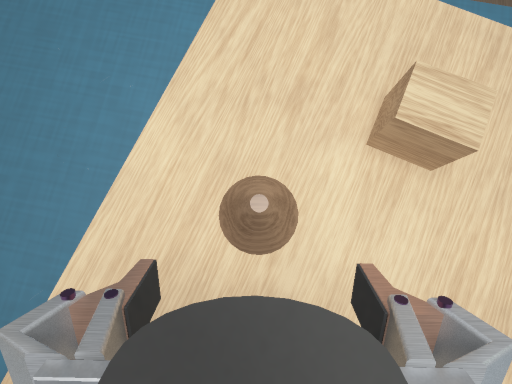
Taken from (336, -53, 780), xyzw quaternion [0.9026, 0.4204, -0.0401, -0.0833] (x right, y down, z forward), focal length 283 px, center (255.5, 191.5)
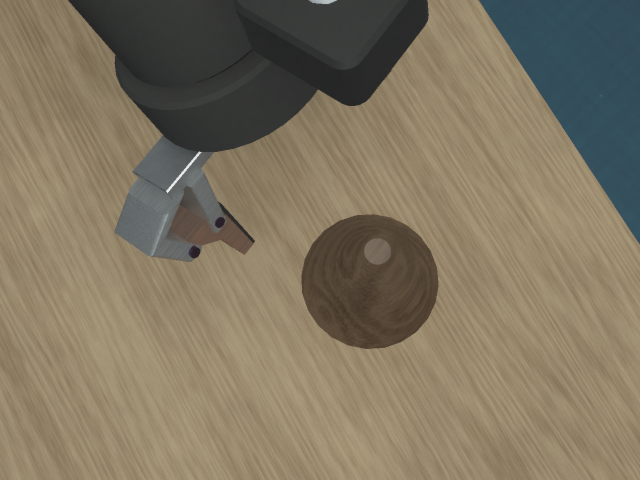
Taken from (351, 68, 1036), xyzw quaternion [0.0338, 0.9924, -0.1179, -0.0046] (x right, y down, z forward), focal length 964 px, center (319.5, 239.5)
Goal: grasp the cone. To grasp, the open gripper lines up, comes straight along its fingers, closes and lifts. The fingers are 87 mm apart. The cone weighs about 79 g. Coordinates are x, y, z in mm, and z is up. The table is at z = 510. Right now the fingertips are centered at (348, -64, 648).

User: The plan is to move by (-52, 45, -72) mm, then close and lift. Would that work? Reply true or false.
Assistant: false

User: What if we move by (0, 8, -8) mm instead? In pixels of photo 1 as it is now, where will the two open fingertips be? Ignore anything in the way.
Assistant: (177, 266) and (360, 269)

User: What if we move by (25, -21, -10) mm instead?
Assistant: (162, 350) and (350, 354)

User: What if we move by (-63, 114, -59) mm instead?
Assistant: (261, 96) and (380, 98)

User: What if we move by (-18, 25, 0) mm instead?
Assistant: (178, 214) and (365, 217)
